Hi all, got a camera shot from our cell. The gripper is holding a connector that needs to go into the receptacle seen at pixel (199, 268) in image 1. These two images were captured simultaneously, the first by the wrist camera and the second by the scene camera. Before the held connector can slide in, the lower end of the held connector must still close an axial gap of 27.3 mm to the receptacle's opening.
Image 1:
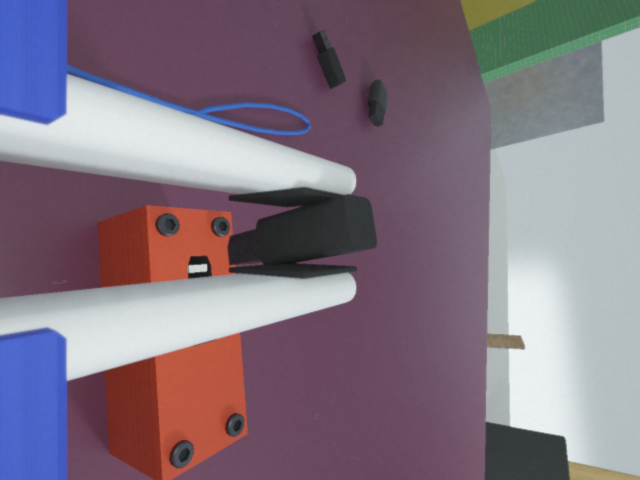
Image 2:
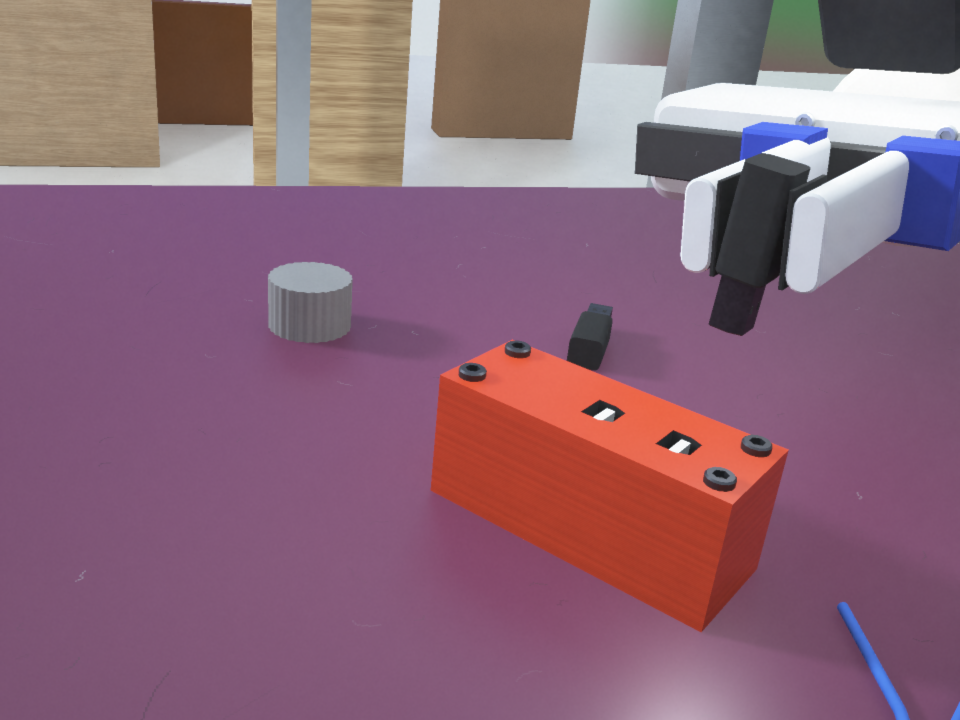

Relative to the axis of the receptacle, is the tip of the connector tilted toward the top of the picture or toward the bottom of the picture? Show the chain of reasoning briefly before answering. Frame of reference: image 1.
Tip at [239, 250]
30 mm back along its center line: [338, 227]
If it were straight, that would be at [337, 236]
The difference has a component of 8.6 px toward the top of the picture
At about 4.94 px/mm, that's 8.6 / 4.94 = 1.7 mm
Its tail end leans asin(1.7 / 30) = 3° that way, so its tip points toward the bottom of the picture
=> down
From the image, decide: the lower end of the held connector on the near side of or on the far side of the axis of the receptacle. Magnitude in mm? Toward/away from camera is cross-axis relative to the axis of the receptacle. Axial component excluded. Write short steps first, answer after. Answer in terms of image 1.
Image 1: tip at [239, 250], receptacle at [199, 268]
Image 2: tip at [731, 326], receptacle at [680, 443]
Let g be the gap along the axis, d the offset away from image 1's camera, and s the offset downward in image 1
s ≈ -3.6 mm
In image 1 it looks 9.8 mm out along the axis: 0.56 g + 0.83 d + 0.02 s = 9.8
In image 2 it looks 26.4 mm out along the axis: 0.88 g - 0.46 d + 0.15 s = 26.4
Solving: g = 27.2 mm, d = -6.5 mm
=> 6.5 mm to the near side
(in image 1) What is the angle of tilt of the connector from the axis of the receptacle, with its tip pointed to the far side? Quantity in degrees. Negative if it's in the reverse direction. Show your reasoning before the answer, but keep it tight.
Tip at [239, 250]
30 mm back along its center line: [338, 227]
If it were straight, that would be at [337, 236]
The difference has a component of 1.4 px to the far side
At about 2.7 px/mm, that's 1.4 / 2.7 = 0.5 mm
Its tail end leans asin(0.5 / 30) = 1° that way, so its tip points to the near side
=> -1
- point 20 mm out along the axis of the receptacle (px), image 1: [242, 263]
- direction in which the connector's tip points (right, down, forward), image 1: [-0.80, 0.17, 0.57]
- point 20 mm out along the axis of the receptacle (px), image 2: [697, 362]
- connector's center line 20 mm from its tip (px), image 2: [756, 238]
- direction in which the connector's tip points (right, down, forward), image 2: [-0.13, 0.87, 0.48]
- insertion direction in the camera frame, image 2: [-0.09, 0.89, 0.44]
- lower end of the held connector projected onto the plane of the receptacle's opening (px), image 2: [707, 437]
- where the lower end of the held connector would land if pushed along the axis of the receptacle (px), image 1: [179, 258]
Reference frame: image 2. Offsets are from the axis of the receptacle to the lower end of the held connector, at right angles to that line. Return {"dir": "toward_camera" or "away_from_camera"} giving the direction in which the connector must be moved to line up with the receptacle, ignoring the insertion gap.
{"dir": "toward_camera"}
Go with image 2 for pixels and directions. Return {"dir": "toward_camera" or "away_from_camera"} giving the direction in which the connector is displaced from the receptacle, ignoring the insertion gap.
{"dir": "away_from_camera"}
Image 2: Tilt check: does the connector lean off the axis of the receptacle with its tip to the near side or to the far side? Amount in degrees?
2 deg to the far side
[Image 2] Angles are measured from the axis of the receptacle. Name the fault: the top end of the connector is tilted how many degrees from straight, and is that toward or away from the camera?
2 degrees toward the camera
